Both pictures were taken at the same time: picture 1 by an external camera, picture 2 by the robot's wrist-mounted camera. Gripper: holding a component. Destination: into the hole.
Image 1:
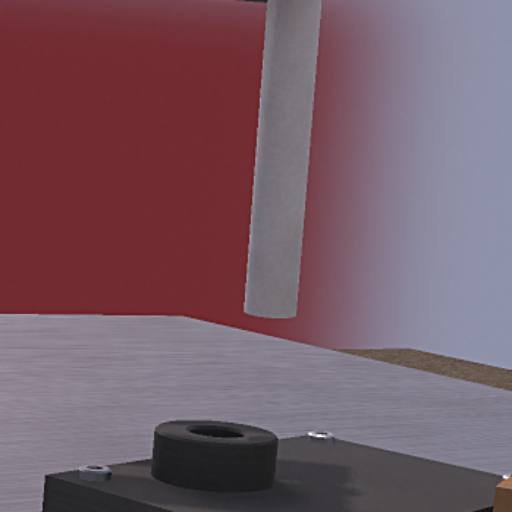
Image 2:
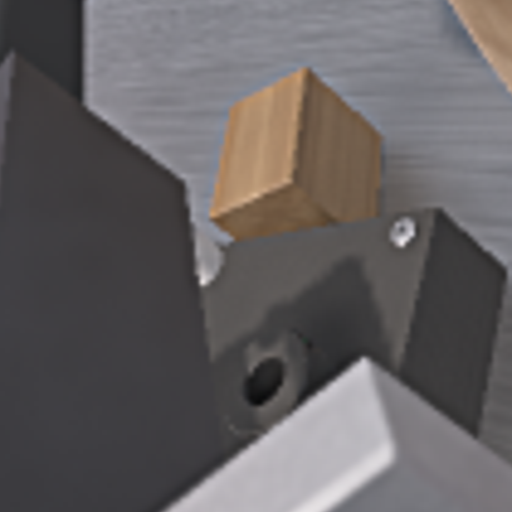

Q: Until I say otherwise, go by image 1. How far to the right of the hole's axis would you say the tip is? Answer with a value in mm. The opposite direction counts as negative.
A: 7
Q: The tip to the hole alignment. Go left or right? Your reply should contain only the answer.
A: left
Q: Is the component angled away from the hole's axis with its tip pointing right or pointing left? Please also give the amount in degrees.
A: 0.7° right
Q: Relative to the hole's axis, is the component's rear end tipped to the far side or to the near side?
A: near side
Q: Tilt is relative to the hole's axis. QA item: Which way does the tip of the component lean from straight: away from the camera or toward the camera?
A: The tip leans 5.0° away from the camera.
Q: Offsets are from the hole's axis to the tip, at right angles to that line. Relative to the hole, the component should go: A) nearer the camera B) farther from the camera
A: B
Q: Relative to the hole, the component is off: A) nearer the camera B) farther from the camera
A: A
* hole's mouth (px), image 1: (216, 431)
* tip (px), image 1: (270, 313)
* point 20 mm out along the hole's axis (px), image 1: (227, 311)
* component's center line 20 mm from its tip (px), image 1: (279, 188)
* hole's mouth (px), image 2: (263, 379)
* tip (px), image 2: (204, 266)
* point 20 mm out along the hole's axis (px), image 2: (186, 318)
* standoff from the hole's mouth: 21 mm
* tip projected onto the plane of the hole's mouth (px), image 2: (282, 330)
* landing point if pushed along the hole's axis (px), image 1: (258, 442)
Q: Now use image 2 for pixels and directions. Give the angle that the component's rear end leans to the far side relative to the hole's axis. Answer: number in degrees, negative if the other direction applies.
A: -2.7
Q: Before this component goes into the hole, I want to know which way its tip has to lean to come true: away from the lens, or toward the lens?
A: Toward the lens
